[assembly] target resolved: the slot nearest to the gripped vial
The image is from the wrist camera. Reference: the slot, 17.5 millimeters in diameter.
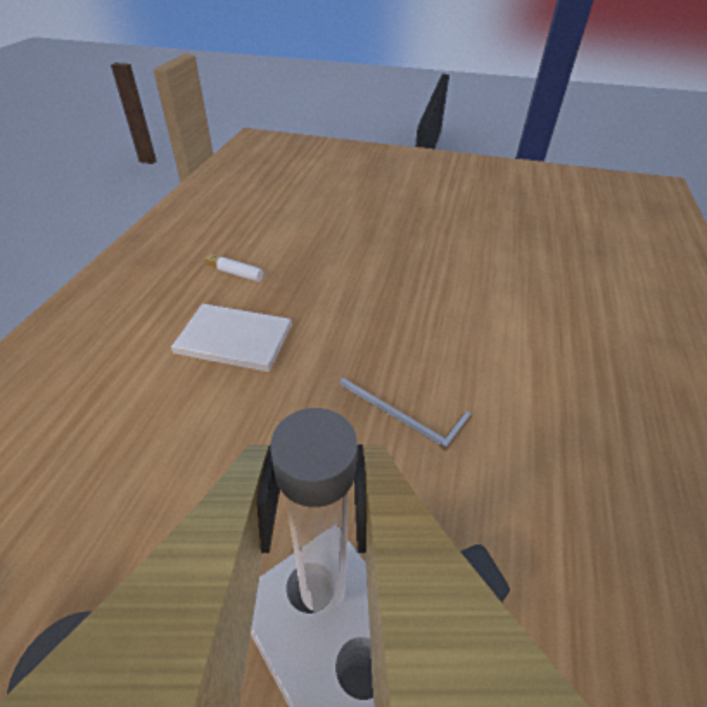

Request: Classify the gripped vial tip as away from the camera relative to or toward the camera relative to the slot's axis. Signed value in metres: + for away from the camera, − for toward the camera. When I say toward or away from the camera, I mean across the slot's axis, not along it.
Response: -0.0040
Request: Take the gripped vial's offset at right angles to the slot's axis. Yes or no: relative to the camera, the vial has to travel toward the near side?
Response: No
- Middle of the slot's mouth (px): (310, 586)
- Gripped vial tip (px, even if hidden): (322, 589)
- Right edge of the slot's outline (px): (334, 583)
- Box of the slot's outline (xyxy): [286, 562, 334, 613]
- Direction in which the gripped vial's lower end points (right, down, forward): [0.00, 0.71, 0.70]
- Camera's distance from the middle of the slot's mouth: 19.5 cm
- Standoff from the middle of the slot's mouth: 0.0079 m
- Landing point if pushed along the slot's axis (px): (323, 597)
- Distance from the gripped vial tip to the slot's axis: 0.0059 m
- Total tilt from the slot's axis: 0 degrees
